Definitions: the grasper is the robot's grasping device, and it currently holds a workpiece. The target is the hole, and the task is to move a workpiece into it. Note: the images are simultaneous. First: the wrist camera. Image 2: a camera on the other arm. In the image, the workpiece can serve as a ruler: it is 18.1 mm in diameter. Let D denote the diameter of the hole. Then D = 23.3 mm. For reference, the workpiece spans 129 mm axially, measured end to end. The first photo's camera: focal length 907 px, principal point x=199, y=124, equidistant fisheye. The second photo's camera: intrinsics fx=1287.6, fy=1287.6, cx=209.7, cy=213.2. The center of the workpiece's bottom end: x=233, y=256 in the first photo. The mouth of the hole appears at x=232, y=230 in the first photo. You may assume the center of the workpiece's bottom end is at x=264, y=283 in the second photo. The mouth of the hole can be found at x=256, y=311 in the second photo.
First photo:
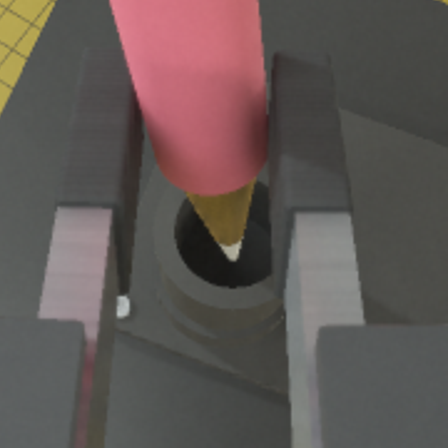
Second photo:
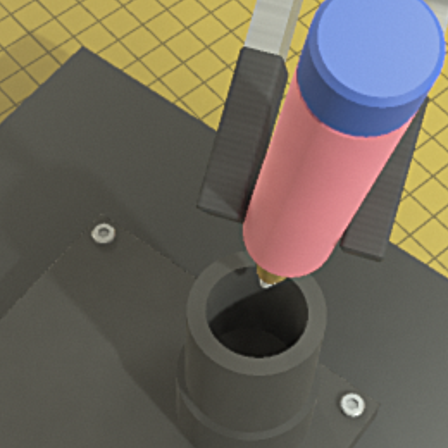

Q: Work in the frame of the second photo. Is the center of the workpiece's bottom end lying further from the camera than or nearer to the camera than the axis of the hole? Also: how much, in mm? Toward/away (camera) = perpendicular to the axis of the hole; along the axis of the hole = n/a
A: Further, 5.7 mm
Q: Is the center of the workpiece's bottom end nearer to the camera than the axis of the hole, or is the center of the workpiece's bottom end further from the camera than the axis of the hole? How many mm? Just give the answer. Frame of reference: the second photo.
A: Further, 5.7 mm
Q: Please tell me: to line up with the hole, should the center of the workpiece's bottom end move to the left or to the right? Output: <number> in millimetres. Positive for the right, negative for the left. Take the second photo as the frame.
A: -0.9
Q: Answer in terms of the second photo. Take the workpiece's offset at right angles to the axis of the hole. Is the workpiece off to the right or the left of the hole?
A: It's off to the right.
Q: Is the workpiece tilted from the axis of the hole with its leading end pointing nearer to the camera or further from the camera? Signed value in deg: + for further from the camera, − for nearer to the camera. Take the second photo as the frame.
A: +13.8
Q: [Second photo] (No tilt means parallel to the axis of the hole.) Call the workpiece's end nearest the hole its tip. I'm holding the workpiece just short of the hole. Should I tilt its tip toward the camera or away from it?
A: Toward the camera.
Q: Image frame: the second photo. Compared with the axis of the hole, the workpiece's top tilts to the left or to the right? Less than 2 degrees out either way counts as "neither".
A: Right
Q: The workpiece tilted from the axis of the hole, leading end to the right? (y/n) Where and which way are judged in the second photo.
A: No
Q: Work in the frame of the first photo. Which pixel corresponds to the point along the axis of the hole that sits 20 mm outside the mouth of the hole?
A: x=237, y=204
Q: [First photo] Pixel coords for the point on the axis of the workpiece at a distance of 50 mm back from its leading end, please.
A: x=206, y=112
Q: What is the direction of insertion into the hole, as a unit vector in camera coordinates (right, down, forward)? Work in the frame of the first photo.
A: [0.00, 0.35, 0.94]
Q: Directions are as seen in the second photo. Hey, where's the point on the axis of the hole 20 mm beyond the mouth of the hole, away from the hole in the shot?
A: x=262, y=267
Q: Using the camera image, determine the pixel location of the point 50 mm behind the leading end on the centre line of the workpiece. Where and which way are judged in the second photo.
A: x=295, y=218
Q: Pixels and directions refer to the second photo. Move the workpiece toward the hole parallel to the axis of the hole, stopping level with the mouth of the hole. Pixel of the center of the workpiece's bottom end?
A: x=264, y=289
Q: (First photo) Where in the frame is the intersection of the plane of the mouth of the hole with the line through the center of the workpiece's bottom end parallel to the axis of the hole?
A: x=232, y=259
